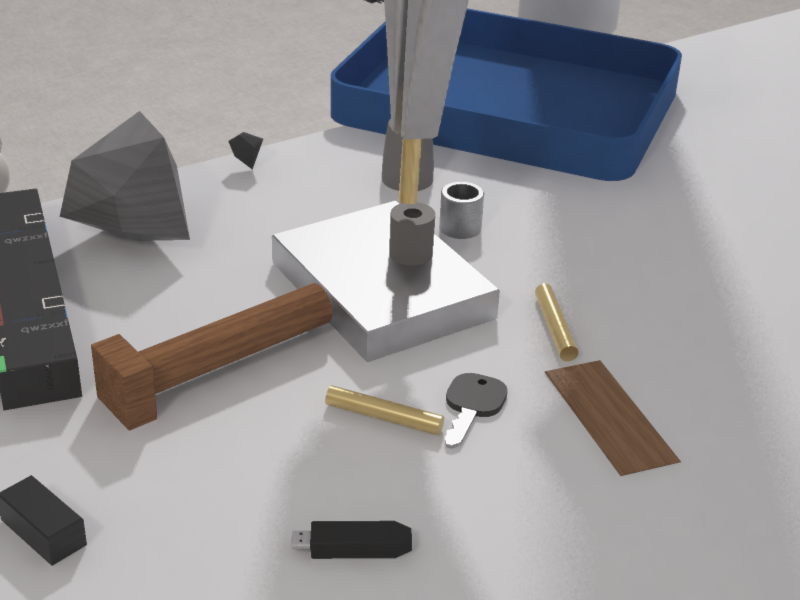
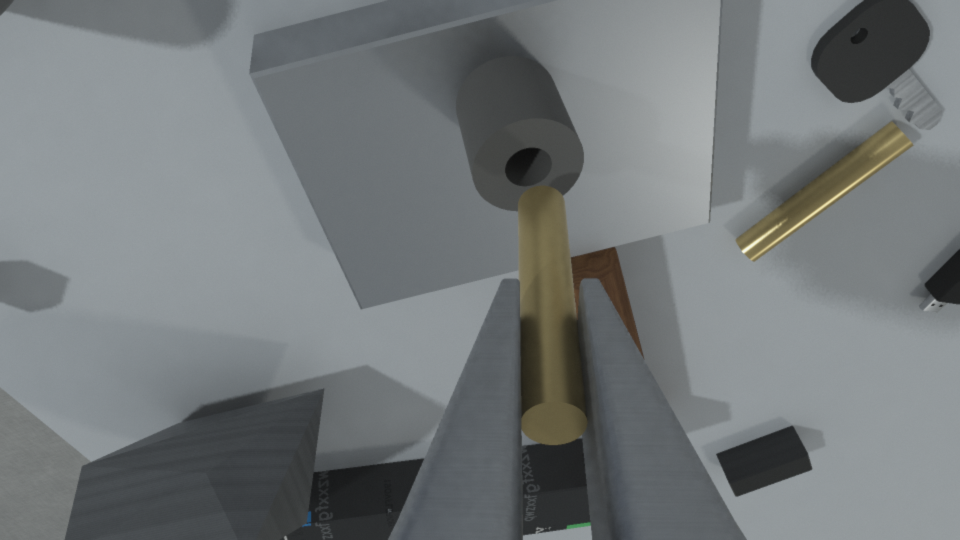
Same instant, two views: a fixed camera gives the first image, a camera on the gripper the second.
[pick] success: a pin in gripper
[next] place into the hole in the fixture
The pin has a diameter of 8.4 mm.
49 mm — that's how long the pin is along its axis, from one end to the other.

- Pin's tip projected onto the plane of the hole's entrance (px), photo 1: (407, 215)
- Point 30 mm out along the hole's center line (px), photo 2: (568, 284)

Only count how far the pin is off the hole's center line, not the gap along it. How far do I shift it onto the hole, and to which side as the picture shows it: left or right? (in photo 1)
2.5 mm to the right
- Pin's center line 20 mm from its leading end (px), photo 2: (545, 276)
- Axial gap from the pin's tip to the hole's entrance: 7.4 mm
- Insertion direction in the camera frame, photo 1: [-0.03, 0.83, 0.56]
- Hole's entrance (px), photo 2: (528, 167)
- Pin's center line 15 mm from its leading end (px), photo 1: (410, 169)
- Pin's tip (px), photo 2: (541, 205)
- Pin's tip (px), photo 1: (407, 201)

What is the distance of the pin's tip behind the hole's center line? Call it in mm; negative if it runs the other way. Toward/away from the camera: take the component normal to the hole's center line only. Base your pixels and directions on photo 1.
-2.1

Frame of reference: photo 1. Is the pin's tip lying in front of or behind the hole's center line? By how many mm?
In front, 2.1 mm
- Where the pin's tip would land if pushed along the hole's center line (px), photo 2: (532, 180)

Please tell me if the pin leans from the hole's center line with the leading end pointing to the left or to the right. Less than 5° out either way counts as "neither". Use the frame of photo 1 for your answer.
neither

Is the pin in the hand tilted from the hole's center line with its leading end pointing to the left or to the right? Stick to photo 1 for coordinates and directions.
Left
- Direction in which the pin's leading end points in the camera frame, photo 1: [-0.07, 0.93, 0.37]

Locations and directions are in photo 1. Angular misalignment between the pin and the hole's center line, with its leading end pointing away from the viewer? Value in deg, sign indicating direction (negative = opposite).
-12.5

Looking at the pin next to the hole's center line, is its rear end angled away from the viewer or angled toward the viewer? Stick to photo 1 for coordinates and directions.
Away
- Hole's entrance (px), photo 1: (412, 213)
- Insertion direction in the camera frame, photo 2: [-0.16, -0.70, 0.70]
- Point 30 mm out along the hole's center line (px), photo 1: (415, 155)
